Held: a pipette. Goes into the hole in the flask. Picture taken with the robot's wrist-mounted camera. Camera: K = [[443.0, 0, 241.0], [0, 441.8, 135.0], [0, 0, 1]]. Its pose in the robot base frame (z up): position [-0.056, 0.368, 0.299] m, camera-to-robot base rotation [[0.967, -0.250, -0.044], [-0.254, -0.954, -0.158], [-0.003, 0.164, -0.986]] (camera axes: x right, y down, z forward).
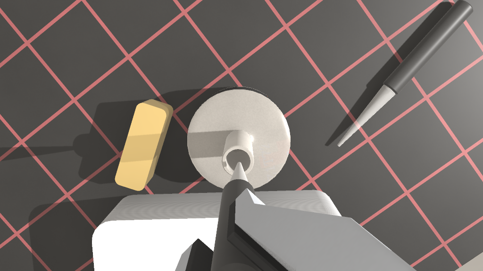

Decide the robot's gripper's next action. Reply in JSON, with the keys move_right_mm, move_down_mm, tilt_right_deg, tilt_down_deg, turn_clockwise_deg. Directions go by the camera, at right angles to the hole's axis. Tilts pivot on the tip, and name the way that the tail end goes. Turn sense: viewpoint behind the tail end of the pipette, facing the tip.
{"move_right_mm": -0.7, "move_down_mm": -0.8, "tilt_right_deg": 0, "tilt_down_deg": 0, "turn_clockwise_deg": 0}
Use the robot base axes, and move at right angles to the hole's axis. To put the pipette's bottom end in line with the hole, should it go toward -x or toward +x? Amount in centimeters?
0.05 cm -x
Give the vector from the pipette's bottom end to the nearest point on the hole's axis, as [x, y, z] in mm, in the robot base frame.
[-0.5, 0.9, 0.0]
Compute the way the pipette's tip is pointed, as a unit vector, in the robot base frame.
[0.00, 0.00, -1.00]
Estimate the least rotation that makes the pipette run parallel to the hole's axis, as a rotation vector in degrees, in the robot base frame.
[0, 0, 0]
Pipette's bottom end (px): [239, 163]
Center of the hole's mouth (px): [237, 161]
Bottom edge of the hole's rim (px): [237, 173]
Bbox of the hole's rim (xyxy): [225, 149, 250, 173]
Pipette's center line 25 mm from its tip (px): [238, 177]
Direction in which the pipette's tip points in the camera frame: [0.00, -0.16, 0.99]
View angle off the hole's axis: 13°
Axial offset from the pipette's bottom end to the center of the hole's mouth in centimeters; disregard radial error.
Hard to tell from nearly end-on: probably 0.00 to 1.50 cm. A look from the side would help.
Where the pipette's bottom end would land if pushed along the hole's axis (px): [239, 163]
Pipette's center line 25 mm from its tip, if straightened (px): [238, 177]
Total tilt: 0°
